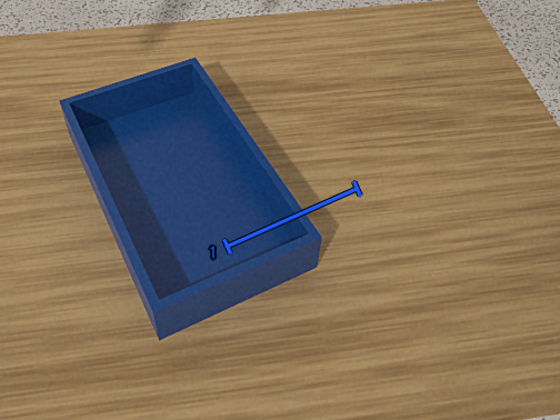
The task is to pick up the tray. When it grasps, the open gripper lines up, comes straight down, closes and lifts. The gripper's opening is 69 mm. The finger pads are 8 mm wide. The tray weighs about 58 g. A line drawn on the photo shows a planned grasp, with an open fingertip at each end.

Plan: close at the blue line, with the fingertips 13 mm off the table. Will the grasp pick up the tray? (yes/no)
yes
